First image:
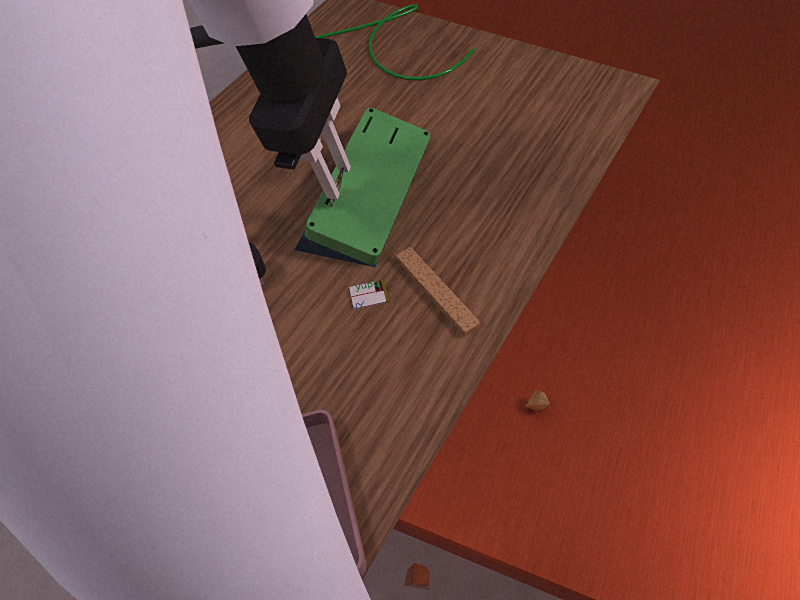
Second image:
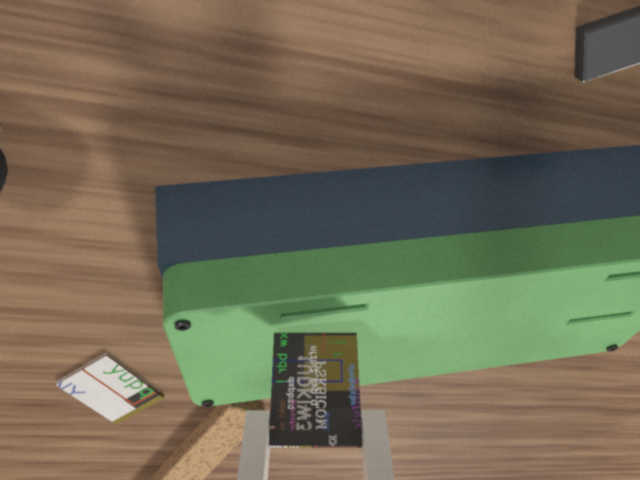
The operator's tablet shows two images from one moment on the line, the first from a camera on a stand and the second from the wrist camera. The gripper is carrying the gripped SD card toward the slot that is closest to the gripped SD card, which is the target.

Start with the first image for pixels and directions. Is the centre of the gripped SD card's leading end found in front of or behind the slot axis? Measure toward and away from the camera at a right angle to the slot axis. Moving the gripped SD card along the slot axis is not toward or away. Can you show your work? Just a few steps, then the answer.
The first image: leading end at (335,196), slot at (331,194)
The second image: leading end at (315,333), slot at (324,311)
Let g be the gap along the axis, d the offset away from the first image's camera, and s the offset to the right in the first image
s ≈ 4.0 mm
In the first image it looks -0.5 mm out along the axis: 0.63 g + 0.78 d = -0.5
In the second image it looks 5.7 mm out along the axis: 0.88 g - 0.02 d + 0.47 s = 5.7
Solving: g = 4.2 mm, d = -4.1 mm
Answer: In front

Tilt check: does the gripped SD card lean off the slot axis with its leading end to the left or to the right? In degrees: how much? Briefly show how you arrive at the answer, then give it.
Leading end at (335,196)
30 mm back along its center line: (338,179)
If it were straight, that would be at (340,175)
The difference has a component of 1.0 px to the left
At about 1.14 px/mm, that's 1.0 / 1.14 = 0.9 mm
Its back end leans asin(0.9 / 30) = 2° that way, so its leading end points to the right
Answer: Right, 2 degrees

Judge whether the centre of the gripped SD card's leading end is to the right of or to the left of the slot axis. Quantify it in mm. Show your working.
Leading end at (335,196), slot at (331,194)
Gap along the axis ≈ 4.3 mm
Pushed straight in, it lands at (334,199)
Its miss has a component of 4.4 px to the right
Scale that way ≈ 1.08 px/mm
Offset = 4.4 / 1.08 = 4.1 mm
Answer: Right, 4.1 mm

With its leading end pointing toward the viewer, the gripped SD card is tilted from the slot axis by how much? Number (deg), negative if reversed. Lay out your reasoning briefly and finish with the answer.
If it were straight, the gripped SD card would be seen about 39° from end-on
It's seen about 30° from end-on
Its back end leans 39 - 30 = 9° toward the viewer, so its leading end points away from the viewer
Answer: -9
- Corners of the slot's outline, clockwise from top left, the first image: (334,184), (337,185), (327,204), (325,203)
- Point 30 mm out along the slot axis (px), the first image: (335,173)
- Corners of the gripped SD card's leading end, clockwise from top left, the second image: (273,332), (356,332), (356,335), (274,335)
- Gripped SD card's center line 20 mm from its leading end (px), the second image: (315,401)
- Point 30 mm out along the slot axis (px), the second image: (344,413)
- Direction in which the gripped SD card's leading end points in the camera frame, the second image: [0.00, -0.81, 0.58]
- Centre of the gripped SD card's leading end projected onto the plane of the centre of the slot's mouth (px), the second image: (313,320)

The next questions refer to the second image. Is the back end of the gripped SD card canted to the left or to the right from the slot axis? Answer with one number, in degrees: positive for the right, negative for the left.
-9

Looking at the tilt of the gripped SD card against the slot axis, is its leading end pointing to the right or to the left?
Right
